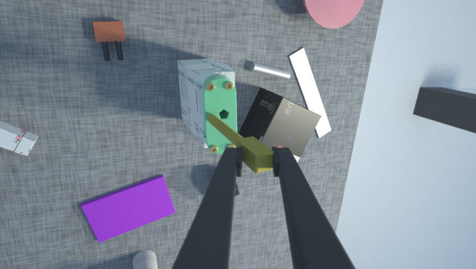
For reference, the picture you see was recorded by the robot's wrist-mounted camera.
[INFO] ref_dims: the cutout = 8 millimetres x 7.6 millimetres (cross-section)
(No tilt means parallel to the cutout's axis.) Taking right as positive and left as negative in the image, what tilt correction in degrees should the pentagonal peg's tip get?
16°
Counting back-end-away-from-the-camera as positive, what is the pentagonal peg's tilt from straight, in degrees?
4 degrees
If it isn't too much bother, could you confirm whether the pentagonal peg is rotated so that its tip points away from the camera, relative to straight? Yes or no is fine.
No
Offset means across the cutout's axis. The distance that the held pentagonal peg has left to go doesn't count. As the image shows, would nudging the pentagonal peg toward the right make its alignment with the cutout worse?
No
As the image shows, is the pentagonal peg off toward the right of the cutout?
No
